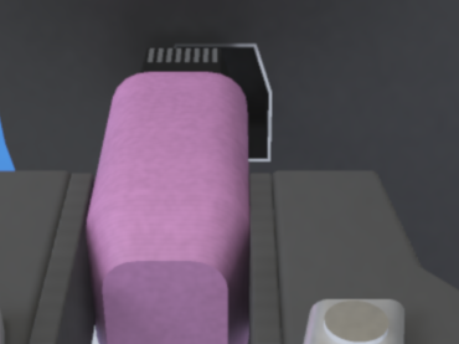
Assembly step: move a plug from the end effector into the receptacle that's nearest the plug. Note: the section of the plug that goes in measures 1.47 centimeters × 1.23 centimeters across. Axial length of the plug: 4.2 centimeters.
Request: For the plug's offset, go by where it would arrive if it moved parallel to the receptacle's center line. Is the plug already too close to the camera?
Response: Yes
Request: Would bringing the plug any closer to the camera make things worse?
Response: Yes
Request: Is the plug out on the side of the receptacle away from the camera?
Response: No
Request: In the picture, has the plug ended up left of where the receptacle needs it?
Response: Yes
